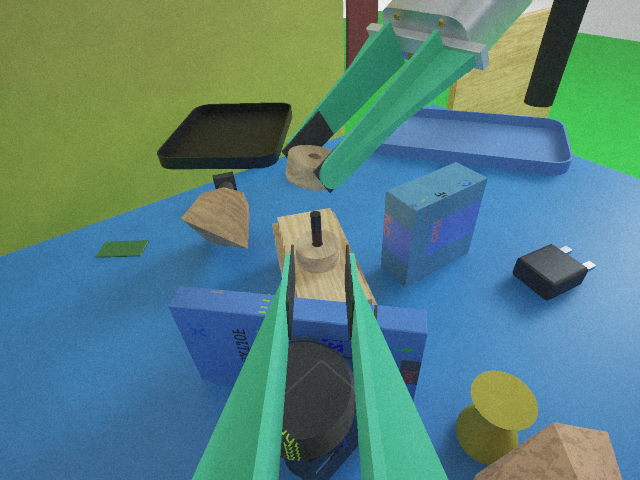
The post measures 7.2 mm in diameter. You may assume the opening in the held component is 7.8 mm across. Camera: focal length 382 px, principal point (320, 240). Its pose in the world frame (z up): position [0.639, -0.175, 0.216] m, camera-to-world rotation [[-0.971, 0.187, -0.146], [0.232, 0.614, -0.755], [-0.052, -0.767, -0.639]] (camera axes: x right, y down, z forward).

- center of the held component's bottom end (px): (311, 177)
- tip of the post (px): (315, 213)
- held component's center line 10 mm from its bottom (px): (314, 162)
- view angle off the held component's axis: 63°
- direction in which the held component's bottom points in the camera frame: [-0.16, 0.79, 0.58]
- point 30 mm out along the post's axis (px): (312, 174)
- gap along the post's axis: 30 mm
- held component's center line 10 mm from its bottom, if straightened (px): (310, 162)
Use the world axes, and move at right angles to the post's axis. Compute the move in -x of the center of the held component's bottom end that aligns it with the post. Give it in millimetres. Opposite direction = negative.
1
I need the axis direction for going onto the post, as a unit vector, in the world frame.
[0.00, 0.00, -1.00]
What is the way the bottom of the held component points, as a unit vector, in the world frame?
[0.22, 0.01, -0.98]
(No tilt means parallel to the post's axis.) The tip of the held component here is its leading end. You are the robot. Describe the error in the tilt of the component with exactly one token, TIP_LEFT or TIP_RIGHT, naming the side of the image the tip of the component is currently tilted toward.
TIP_LEFT
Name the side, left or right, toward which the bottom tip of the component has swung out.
left
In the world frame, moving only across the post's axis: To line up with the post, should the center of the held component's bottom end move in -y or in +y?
-y
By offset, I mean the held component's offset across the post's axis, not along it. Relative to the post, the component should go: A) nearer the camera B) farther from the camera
B
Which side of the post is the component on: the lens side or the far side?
the lens side
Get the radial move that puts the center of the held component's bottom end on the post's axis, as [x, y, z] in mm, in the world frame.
[-1.3, -3.3, 0.0]
